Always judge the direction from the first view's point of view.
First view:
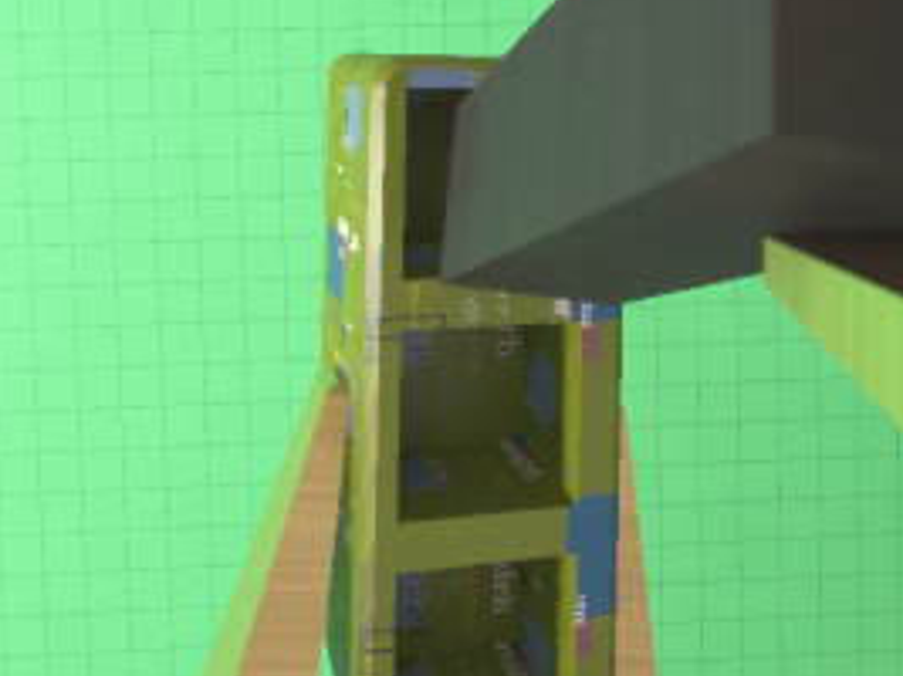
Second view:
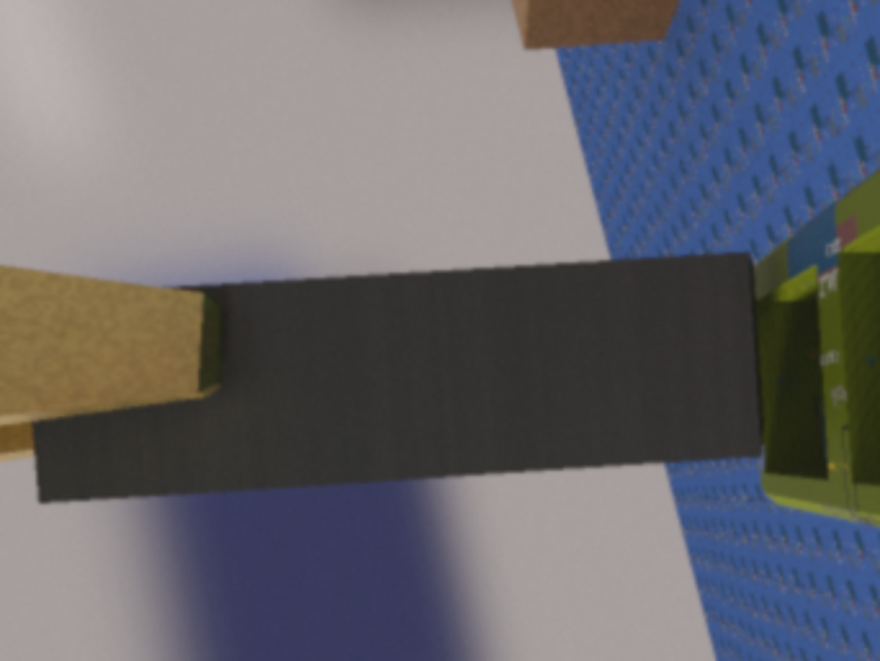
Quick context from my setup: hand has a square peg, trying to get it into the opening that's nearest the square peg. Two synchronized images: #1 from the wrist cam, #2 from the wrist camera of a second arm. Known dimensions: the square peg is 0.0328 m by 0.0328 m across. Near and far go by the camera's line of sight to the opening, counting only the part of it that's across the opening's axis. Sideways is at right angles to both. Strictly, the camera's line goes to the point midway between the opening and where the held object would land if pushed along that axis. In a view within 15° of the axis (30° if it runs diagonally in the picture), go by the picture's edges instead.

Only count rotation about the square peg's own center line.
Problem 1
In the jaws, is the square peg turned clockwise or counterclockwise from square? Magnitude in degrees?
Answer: Clockwise, 10°
